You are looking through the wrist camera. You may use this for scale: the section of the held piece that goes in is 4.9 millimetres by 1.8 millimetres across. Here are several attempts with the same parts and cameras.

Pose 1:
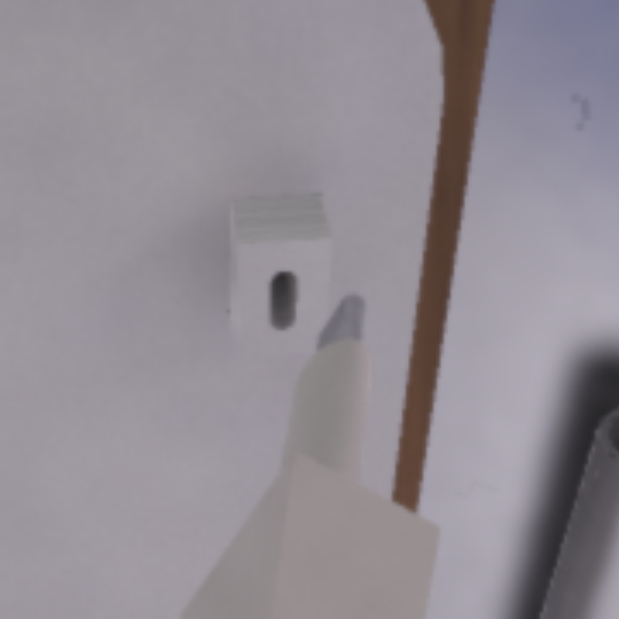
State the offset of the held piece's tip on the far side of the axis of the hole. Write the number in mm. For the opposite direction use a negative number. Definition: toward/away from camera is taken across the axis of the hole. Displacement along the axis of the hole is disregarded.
-1.8
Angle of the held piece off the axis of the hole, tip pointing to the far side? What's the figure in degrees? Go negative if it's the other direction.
9
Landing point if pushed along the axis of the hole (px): [328, 266]
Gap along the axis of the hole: 6.7 mm

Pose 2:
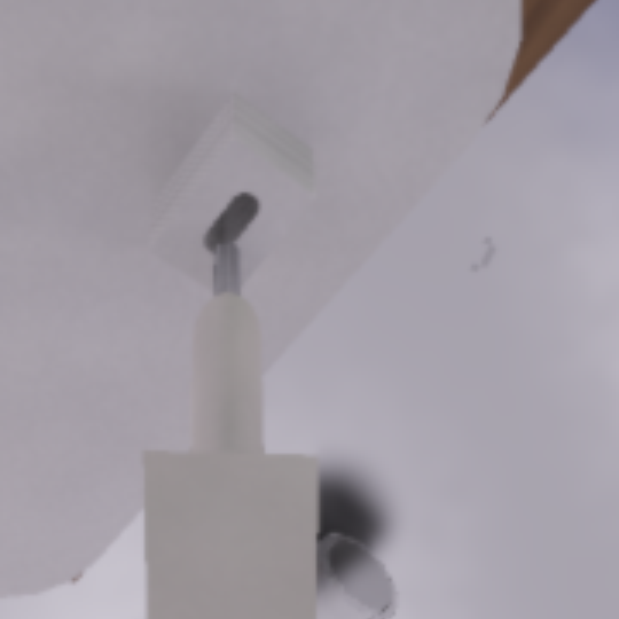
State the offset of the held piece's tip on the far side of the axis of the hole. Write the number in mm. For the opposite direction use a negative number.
3.1
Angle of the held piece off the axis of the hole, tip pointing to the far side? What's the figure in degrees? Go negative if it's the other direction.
0
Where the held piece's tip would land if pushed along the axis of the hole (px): [226, 265]
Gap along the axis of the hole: 0.9 mm

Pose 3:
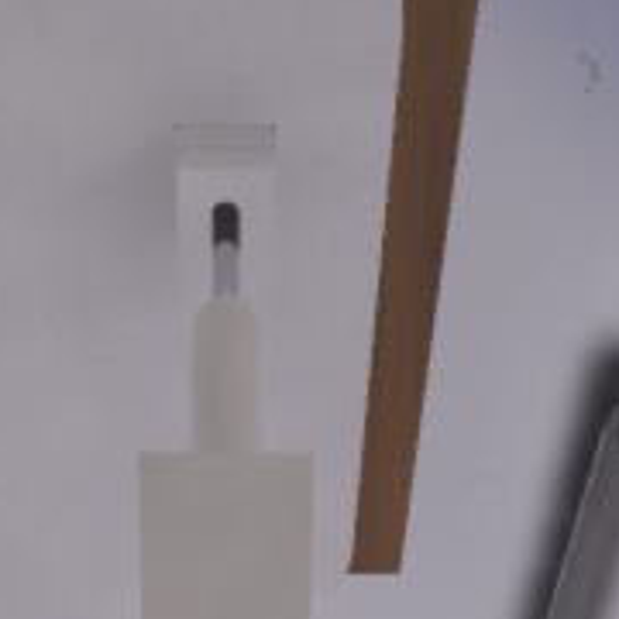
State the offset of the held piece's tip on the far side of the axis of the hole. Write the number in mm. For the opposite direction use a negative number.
0.0
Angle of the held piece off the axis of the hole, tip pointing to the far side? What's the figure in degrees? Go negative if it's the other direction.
0
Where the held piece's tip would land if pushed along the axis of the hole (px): [226, 234]
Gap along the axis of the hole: 4.8 mm

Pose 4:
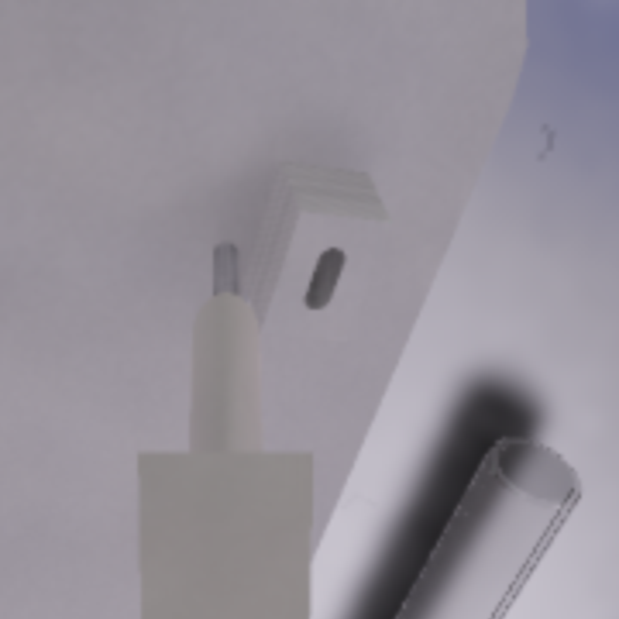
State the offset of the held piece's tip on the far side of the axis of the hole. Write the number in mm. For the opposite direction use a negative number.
-4.2
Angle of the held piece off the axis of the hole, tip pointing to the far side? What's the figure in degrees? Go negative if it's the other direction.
7
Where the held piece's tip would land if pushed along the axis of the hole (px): [224, 269]
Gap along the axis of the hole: 0.4 mm

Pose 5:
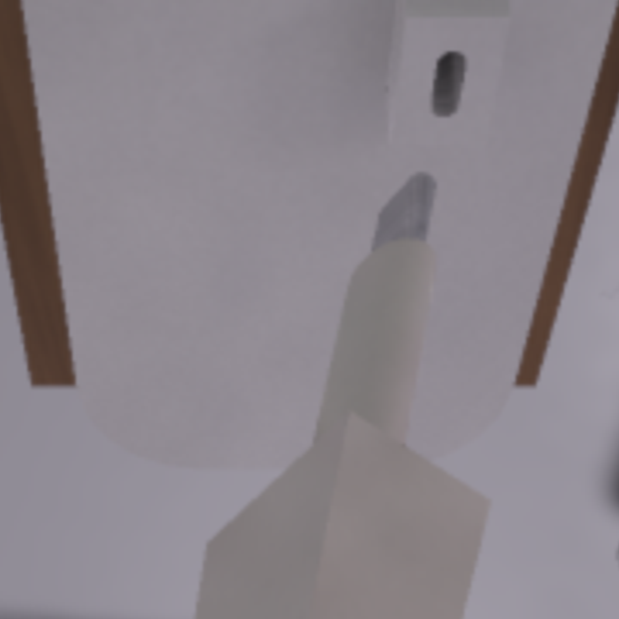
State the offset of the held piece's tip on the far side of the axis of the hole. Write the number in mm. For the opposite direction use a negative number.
-0.7
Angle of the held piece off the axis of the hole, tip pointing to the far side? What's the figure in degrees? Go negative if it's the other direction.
6
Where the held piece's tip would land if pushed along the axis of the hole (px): [397, 85]
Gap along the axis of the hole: 11.0 mm

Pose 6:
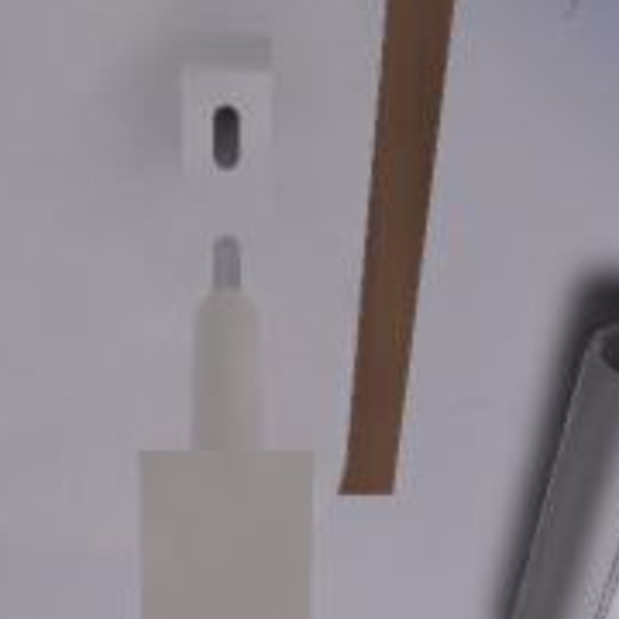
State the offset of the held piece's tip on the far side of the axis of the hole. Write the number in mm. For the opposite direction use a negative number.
0.1
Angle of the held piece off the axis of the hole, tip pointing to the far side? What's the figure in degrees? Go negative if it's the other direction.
0
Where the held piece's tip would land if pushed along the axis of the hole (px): [226, 139]
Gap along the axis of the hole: 16.9 mm

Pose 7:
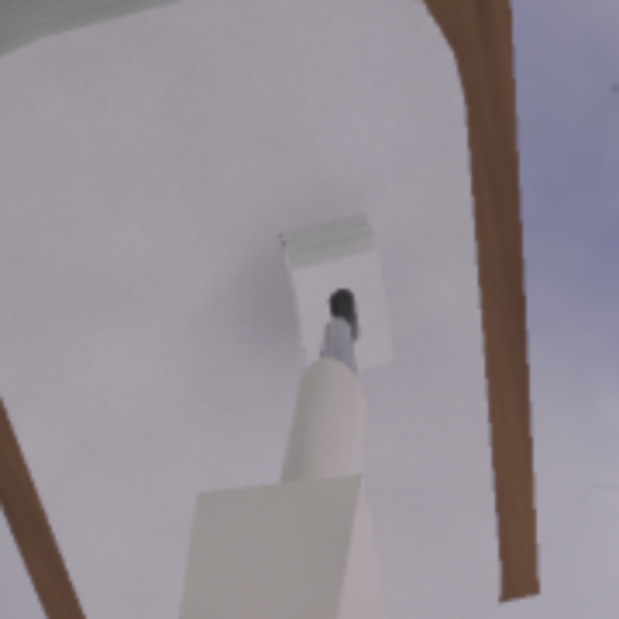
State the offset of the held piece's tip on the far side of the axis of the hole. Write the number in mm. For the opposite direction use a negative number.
-4.0
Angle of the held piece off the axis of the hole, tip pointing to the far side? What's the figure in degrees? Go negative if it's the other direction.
7
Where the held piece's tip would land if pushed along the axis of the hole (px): [319, 278]
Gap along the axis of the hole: 10.2 mm

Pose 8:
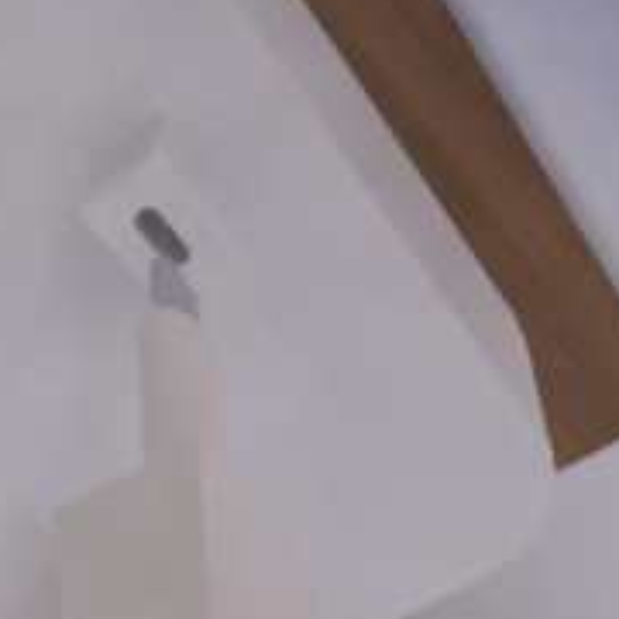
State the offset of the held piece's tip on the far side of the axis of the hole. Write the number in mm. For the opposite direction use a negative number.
1.0
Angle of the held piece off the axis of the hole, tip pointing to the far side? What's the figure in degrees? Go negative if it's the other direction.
1
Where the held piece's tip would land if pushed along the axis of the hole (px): [175, 252]
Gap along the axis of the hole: 4.0 mm
